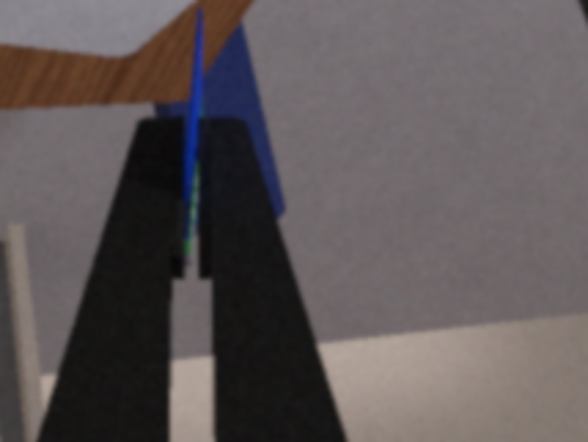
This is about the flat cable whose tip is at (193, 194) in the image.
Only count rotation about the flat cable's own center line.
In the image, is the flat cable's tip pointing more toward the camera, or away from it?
Away

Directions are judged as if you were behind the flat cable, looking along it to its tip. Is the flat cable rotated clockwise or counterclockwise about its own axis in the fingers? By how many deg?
4.8 deg clockwise

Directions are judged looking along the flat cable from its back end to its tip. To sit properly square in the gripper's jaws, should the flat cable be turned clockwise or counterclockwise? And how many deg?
4.8 deg counterclockwise

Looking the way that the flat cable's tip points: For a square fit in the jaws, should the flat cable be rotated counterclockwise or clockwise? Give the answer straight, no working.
Counterclockwise
